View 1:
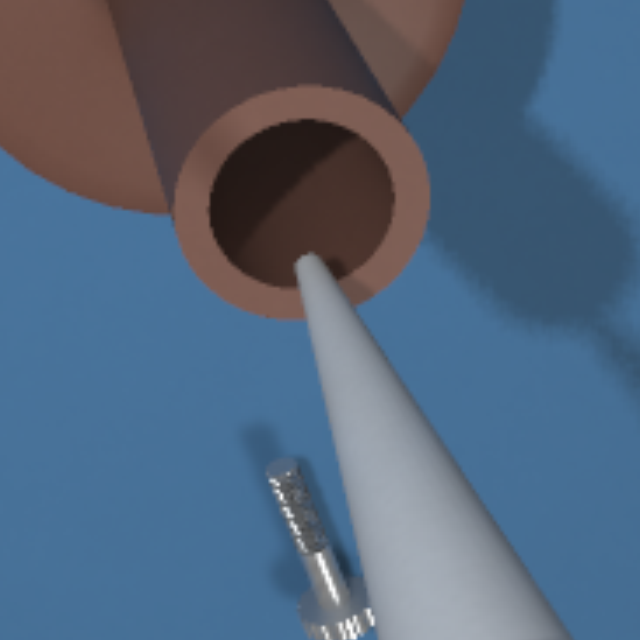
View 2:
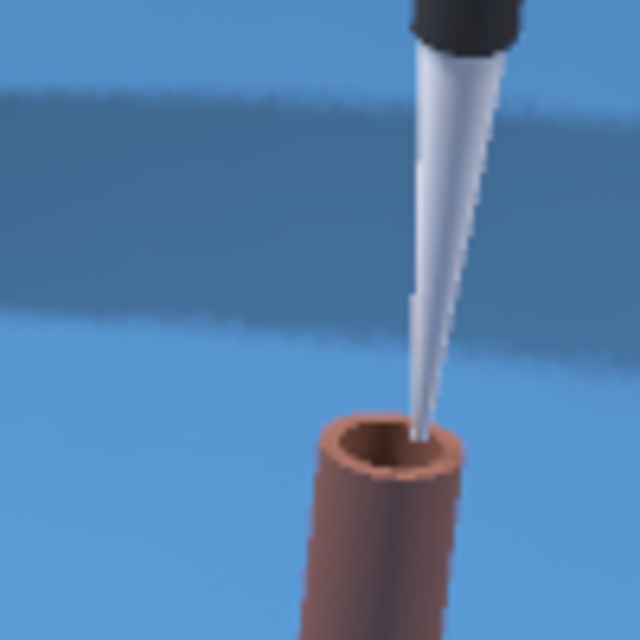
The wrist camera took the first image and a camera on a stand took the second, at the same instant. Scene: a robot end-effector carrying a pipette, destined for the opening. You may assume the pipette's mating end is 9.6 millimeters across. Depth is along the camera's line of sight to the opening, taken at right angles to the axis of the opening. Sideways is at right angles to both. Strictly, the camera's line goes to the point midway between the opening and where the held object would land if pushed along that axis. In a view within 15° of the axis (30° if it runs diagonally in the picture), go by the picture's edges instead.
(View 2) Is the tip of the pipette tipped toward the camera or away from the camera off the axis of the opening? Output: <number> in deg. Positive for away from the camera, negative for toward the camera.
0
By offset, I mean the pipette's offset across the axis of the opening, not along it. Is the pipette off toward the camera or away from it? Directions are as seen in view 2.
toward
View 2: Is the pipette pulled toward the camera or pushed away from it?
pulled
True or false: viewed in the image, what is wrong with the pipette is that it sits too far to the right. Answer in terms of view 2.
True
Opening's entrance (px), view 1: (301, 205)
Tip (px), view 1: (310, 267)
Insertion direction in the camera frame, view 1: [0.04, -0.33, 0.94]
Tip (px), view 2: (419, 438)
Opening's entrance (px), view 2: (391, 445)
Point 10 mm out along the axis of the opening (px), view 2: (399, 368)
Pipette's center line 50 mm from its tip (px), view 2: (463, 44)
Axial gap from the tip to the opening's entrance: 2.1 mm
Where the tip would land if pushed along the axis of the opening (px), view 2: (417, 454)
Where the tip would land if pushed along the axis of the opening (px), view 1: (304, 253)
